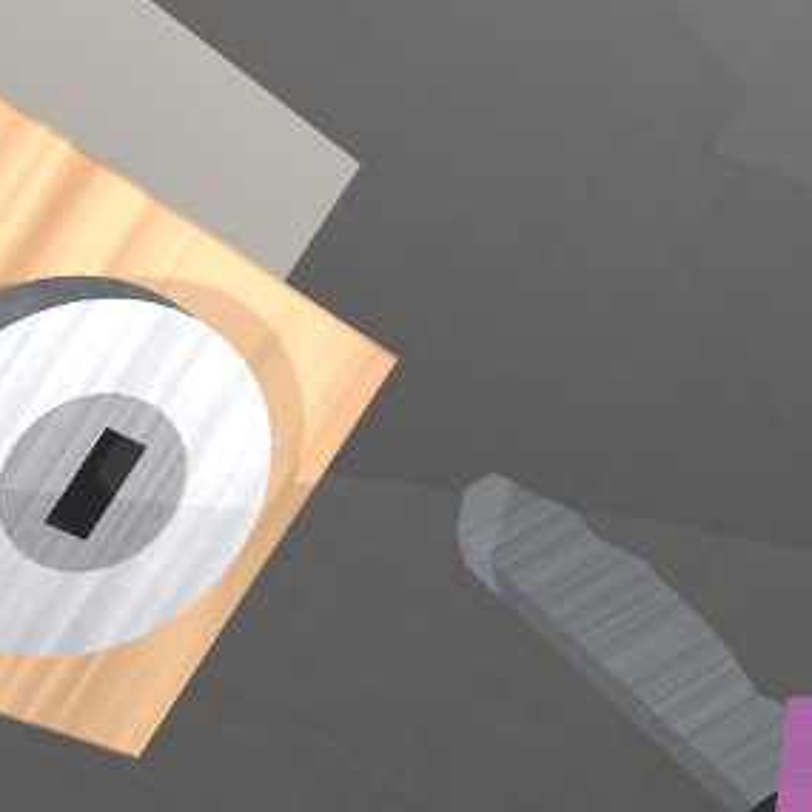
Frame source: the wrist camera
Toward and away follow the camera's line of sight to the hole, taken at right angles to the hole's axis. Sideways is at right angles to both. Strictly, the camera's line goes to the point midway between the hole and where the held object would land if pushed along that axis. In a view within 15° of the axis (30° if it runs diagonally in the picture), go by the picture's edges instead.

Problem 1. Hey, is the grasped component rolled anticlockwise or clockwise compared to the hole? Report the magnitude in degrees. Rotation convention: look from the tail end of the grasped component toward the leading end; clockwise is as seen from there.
Clockwise, 34 deg
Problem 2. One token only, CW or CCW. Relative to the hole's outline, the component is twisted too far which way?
CW
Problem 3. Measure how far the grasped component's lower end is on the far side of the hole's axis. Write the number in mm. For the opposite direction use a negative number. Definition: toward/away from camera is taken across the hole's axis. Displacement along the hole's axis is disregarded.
2.0
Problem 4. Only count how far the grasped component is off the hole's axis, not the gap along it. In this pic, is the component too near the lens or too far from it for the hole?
Too far
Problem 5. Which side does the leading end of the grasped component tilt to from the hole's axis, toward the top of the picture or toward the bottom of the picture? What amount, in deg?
Up, 5 deg
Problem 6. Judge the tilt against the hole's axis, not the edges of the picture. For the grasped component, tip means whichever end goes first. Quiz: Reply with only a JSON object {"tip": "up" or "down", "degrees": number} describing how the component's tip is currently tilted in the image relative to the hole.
{"tip": "up", "degrees": 5}
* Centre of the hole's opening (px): (95, 484)
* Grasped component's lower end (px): (483, 497)
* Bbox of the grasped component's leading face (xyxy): [464, 472, 502, 522]
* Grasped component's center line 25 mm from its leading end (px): (740, 724)
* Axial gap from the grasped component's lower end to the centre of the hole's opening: 26.7 mm
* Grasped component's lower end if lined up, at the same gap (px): (318, 667)
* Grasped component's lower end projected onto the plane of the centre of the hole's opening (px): (247, 339)
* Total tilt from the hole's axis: 6 deg
